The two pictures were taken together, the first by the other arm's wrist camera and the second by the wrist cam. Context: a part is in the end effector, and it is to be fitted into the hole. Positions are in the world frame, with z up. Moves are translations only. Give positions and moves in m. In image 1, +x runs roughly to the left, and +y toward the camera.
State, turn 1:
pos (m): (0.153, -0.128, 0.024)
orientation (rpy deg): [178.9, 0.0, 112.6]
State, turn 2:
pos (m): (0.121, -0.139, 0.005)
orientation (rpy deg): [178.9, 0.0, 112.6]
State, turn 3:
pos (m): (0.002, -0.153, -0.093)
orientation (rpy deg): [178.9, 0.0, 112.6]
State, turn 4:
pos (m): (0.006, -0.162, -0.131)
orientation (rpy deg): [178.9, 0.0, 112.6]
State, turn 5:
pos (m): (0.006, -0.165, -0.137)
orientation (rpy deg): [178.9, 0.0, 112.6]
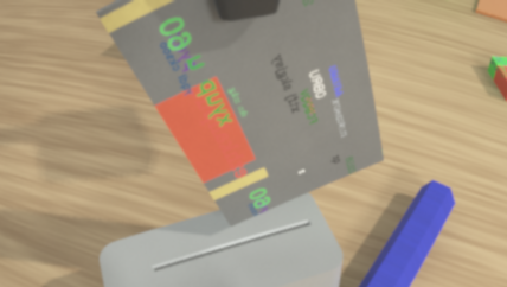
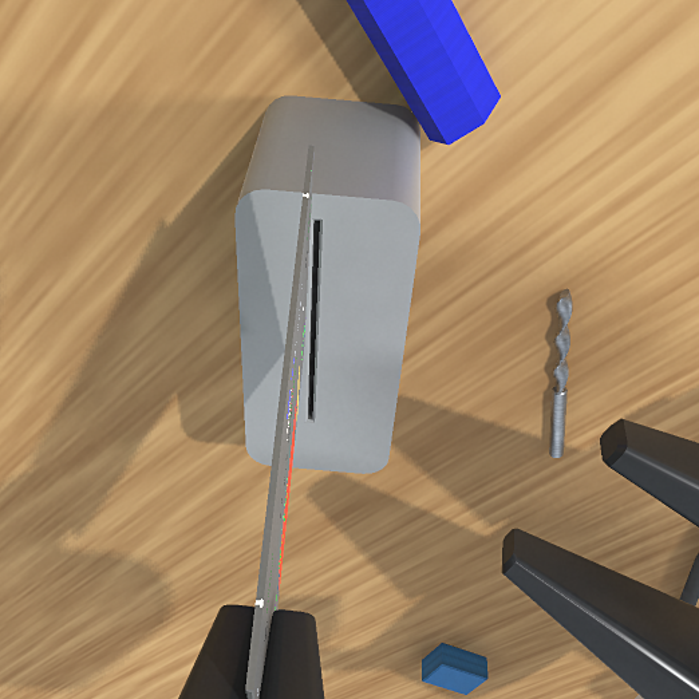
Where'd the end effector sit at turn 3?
(0.002, -0.153, -0.093)

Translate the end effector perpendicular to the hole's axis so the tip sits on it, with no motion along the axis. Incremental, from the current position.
(0.024, 0.012, 0.000)

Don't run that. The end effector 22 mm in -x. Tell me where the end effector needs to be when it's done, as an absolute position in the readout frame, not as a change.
(-0.016, -0.165, -0.137)
